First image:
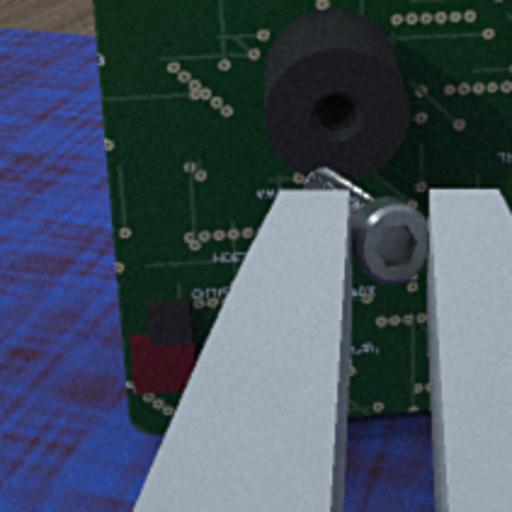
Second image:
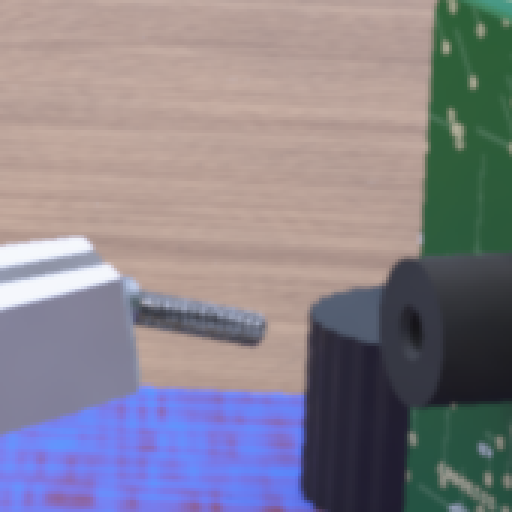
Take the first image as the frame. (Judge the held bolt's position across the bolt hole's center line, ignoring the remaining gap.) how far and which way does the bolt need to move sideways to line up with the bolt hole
2 mm right

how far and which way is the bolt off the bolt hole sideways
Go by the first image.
2 mm left

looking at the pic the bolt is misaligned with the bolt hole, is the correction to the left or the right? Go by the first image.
to the right

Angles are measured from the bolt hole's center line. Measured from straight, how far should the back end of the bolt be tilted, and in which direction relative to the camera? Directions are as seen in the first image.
14.9°, away from the camera

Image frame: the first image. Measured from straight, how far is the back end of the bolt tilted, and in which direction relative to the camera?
14.9°, toward the camera

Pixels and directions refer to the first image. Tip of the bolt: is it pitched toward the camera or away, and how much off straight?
Away, 14.9°

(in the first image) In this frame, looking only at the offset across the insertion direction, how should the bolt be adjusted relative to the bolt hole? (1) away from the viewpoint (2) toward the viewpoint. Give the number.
1

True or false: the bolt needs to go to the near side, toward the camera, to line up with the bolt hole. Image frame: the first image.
False

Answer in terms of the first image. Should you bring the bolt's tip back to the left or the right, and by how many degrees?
The right, 14.6°

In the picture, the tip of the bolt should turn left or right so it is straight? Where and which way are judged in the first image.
right
